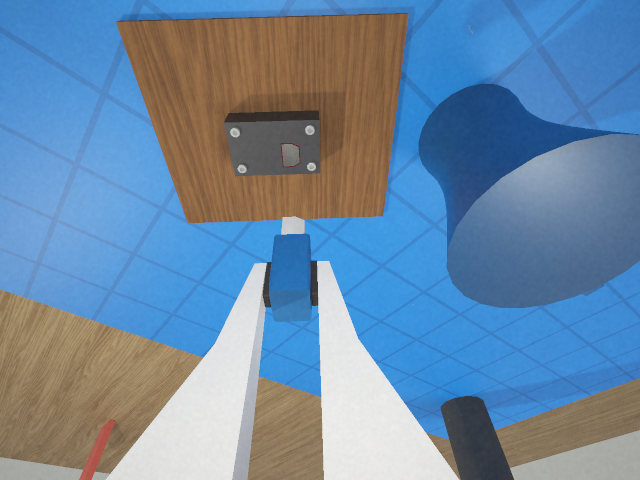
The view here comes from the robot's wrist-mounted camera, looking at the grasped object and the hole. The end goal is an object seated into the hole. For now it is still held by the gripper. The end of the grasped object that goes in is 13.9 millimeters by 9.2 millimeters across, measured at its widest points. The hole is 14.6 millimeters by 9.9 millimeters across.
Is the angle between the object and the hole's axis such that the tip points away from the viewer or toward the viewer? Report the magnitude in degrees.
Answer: Toward, 1 deg
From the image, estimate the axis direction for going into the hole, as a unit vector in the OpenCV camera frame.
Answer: [-0.03, -0.65, 0.76]
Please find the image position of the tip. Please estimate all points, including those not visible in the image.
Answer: (294, 228)
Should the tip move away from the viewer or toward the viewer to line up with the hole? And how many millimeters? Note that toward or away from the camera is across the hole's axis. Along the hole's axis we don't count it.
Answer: Away, 0.8 mm
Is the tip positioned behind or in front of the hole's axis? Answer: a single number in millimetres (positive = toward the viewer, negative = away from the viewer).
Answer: 0.8
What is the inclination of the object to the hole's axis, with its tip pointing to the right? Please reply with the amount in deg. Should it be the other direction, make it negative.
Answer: 0
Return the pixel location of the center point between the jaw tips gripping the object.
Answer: (292, 267)
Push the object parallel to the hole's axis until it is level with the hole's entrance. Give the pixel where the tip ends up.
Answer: (297, 154)
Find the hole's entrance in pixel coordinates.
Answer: (290, 155)
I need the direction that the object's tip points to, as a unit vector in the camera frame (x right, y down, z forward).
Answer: [-0.03, -0.67, 0.75]
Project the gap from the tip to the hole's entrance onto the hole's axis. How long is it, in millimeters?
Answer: 71.5 mm
